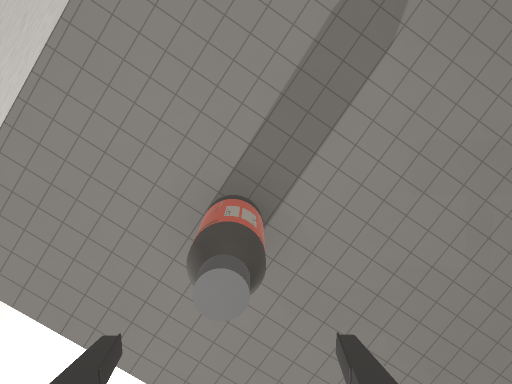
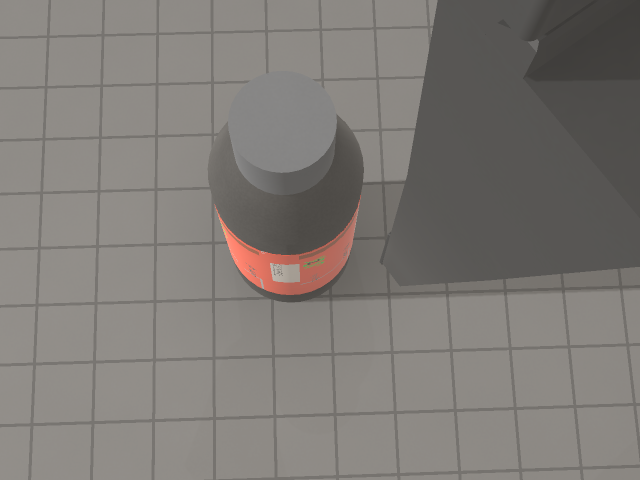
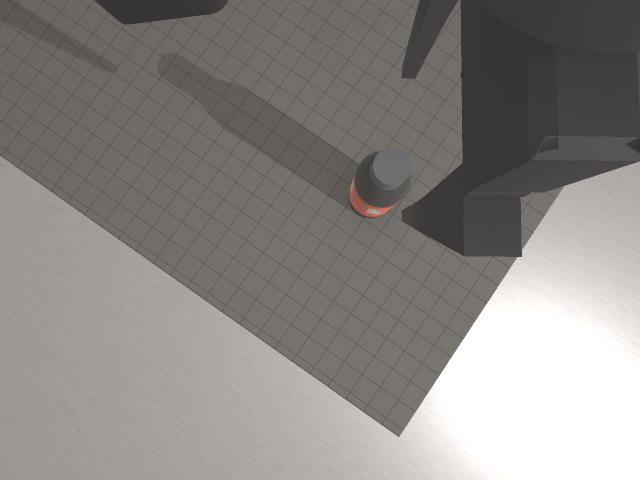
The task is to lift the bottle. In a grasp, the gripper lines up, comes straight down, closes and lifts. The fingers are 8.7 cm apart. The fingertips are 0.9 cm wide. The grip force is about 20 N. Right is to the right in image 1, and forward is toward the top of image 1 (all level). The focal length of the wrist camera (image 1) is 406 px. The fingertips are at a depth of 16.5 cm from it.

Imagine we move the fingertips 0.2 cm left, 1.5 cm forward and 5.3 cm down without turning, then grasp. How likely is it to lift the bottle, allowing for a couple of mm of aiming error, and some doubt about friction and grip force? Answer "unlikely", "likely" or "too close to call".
too close to call

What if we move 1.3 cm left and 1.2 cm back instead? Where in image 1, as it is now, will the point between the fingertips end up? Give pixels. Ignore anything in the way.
(198, 370)

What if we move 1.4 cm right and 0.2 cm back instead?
(264, 348)
